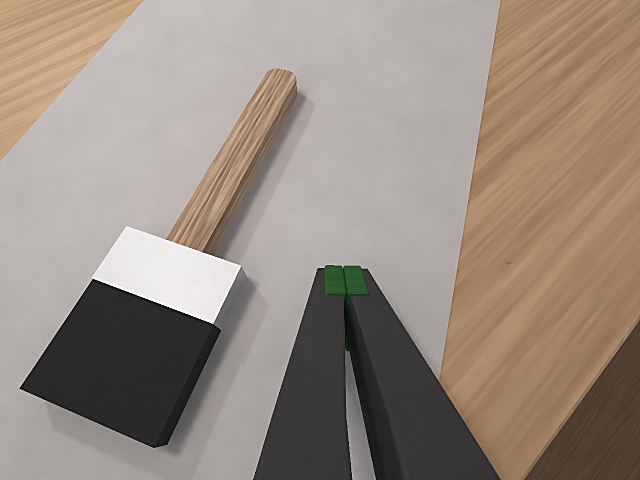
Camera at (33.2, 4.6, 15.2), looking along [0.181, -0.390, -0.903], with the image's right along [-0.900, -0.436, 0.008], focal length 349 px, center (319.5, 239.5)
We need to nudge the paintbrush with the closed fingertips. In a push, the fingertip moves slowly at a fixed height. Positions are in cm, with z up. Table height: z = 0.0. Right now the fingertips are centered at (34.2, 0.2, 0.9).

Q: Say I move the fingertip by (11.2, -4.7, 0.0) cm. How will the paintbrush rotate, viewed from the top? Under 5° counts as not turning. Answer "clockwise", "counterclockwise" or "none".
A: counterclockwise
